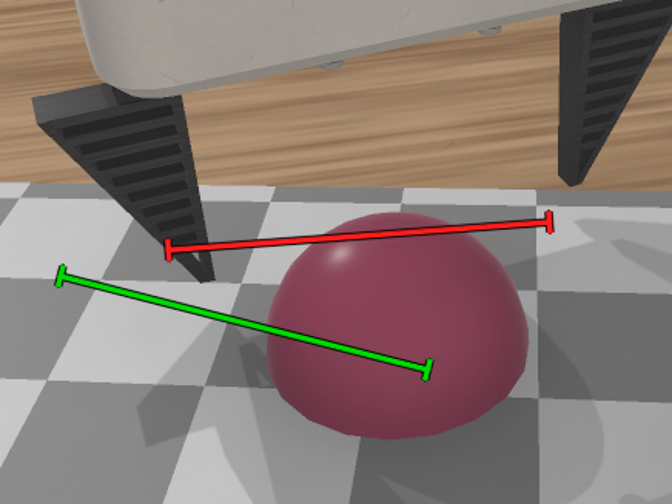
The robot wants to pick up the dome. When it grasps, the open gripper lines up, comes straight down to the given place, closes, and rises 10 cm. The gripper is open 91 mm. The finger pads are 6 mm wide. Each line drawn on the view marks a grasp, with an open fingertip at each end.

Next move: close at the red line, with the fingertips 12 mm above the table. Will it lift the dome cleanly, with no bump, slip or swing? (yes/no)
no
